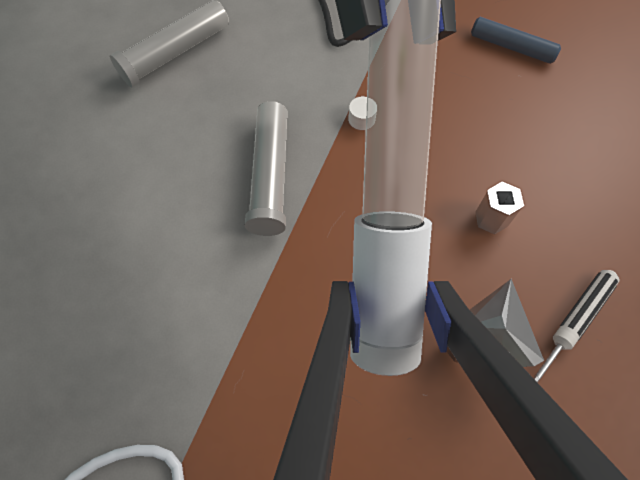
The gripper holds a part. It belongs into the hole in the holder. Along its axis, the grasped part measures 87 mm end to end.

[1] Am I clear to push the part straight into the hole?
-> Yes. It's lined up and straight, so slide it straight in.
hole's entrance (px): [392, 221]
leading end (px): [392, 220]
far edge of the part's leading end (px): [393, 213]
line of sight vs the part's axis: 74.4°
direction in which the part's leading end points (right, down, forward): [-0.01, 0.95, 0.31]
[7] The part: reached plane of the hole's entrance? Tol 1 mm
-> yes
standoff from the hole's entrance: 0.2 mm
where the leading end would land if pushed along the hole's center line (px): [392, 221]
